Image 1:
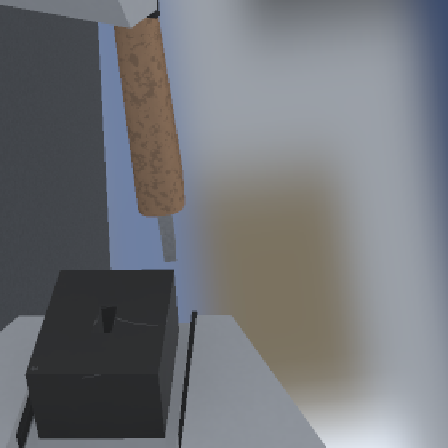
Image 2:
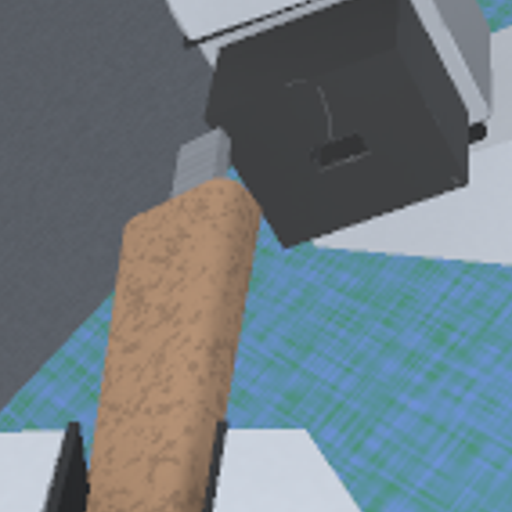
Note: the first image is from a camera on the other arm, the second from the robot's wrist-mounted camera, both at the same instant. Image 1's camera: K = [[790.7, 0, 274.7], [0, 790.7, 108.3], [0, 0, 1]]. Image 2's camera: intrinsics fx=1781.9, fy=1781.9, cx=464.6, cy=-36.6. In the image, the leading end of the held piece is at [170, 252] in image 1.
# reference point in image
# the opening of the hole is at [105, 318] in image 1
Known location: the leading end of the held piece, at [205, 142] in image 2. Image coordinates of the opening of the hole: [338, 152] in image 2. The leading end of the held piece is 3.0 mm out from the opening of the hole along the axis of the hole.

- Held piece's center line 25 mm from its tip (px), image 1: [142, 58]
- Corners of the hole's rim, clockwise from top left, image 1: [100, 305], [117, 304], [110, 331], [93, 331]
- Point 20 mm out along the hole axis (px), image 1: [84, 166]
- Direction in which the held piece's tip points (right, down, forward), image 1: [0.05, 0.87, 0.49]
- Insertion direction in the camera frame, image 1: [0.00, 0.87, 0.50]
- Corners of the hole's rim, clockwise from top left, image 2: [308, 151], [357, 133], [367, 152], [319, 170]
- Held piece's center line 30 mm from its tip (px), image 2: [153, 462]
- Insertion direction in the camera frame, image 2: [-0.01, -0.50, 0.87]
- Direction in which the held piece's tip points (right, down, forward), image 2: [-0.02, -0.54, 0.84]
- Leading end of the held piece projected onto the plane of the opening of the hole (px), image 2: [210, 118]
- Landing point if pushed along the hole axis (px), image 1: [172, 272]

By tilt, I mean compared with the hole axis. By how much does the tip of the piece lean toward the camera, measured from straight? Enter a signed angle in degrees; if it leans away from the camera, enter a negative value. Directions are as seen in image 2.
3°

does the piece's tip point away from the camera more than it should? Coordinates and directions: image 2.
no

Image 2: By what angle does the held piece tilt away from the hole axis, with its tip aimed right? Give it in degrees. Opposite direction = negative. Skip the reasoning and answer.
-1

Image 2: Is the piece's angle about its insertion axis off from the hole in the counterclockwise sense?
Yes.

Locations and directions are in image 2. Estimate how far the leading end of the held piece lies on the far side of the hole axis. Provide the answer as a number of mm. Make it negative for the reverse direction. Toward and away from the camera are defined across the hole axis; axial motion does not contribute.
-1

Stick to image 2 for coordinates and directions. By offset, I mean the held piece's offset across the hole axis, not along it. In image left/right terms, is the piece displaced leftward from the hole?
Yes
